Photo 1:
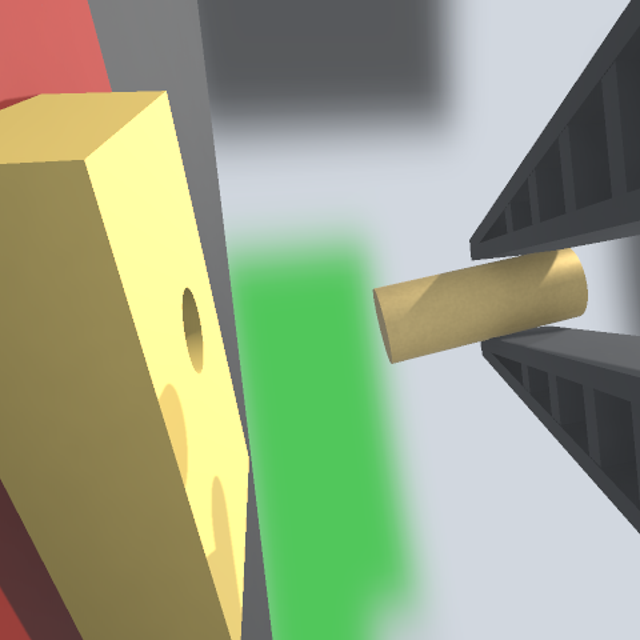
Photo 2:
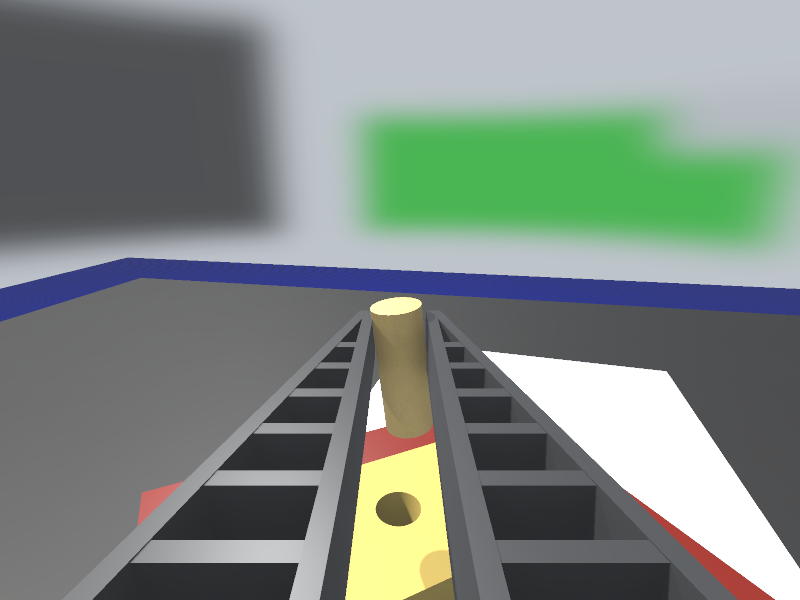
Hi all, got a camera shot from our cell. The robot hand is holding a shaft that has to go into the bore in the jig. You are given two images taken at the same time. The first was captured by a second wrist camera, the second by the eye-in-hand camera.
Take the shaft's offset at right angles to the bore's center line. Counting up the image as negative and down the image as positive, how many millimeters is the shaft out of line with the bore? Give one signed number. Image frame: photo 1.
+3.9 mm

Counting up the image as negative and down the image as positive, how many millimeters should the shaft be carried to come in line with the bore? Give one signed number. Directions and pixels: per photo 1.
-3.9 mm

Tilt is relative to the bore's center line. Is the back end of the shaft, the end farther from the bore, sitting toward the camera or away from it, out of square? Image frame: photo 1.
Toward the camera

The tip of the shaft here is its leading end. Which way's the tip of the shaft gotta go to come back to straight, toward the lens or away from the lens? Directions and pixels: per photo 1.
Toward

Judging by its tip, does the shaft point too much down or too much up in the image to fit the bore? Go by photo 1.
down

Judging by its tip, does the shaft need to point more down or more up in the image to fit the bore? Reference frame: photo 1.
up

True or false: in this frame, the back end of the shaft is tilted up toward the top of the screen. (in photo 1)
True
